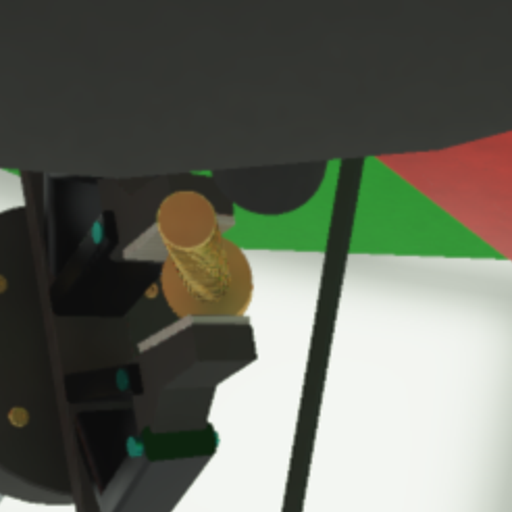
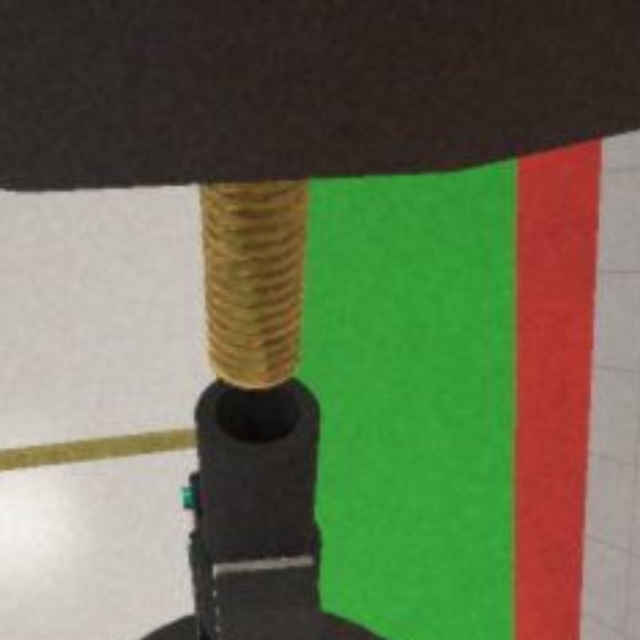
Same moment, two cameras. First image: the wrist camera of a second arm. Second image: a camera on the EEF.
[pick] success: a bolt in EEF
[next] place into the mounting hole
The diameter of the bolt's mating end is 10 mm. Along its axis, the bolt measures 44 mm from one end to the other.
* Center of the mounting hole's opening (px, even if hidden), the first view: (267, 156)
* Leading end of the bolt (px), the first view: (186, 219)
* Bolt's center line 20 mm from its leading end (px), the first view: (199, 256)
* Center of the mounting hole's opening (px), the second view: (257, 411)
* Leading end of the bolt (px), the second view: (253, 358)
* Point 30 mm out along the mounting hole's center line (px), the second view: (256, 206)
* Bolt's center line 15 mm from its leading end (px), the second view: (254, 232)
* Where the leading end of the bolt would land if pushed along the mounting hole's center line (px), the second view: (255, 487)
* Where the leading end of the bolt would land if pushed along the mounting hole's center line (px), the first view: (175, 165)
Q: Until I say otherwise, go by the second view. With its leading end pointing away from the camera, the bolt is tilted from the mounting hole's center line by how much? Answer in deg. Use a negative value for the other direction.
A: -3
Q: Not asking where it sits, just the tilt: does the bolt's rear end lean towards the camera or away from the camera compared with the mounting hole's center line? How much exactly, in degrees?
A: 3° away
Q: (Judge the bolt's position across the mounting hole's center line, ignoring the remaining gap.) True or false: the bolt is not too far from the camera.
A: True
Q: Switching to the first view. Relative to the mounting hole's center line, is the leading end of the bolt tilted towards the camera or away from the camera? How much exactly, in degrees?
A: 1° towards
